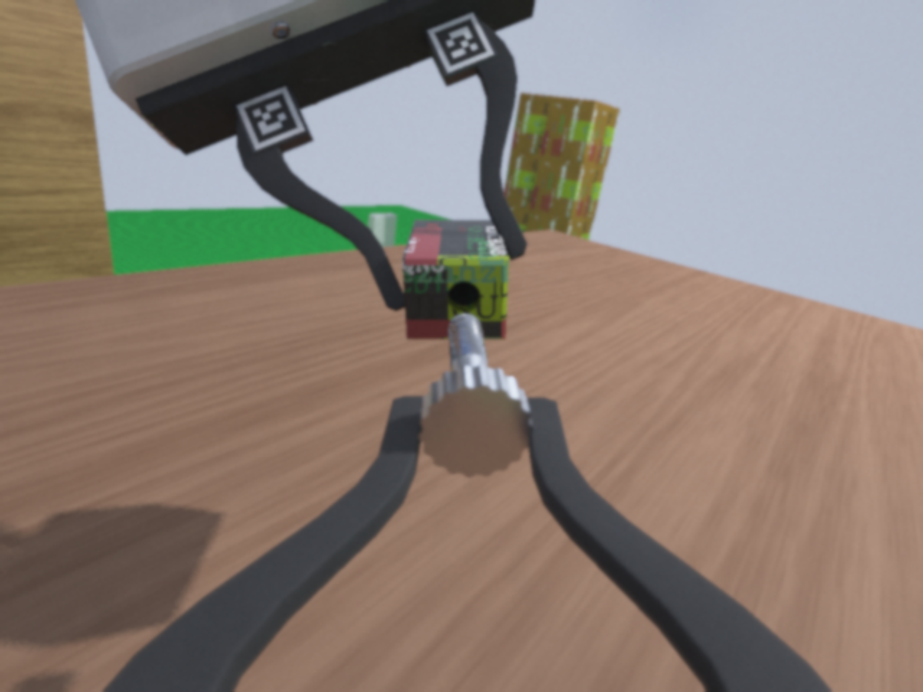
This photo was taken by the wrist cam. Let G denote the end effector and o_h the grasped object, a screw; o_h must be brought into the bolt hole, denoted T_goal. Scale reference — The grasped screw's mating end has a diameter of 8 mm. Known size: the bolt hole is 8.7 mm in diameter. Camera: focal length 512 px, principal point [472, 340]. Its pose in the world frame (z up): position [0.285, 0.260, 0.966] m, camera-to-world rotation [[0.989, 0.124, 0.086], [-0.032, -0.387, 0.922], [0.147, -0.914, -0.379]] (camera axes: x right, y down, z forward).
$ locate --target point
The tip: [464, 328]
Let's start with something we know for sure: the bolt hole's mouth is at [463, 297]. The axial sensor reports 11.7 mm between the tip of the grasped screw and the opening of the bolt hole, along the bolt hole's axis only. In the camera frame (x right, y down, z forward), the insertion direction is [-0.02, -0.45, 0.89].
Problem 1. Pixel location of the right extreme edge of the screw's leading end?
[481, 327]
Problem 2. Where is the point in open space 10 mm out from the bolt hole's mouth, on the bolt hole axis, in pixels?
[464, 312]
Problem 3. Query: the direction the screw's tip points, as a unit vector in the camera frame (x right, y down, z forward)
[-0.06, -0.45, 0.89]
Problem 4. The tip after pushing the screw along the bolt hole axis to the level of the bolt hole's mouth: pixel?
[464, 308]
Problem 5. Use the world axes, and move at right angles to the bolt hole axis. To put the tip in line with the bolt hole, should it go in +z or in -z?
+z
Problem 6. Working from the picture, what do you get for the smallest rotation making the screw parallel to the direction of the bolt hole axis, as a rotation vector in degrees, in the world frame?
[0, 0, -2]
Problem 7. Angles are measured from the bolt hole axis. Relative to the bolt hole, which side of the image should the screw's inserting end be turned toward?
Right
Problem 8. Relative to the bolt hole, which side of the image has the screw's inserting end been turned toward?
Left
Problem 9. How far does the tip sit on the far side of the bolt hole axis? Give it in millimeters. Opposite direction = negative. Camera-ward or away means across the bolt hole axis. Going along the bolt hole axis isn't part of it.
3
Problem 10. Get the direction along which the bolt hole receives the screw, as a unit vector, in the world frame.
[0.00, 1.00, 0.07]
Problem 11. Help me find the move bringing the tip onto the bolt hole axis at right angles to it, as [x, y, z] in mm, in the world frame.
[-0.6, -0.2, 3.2]
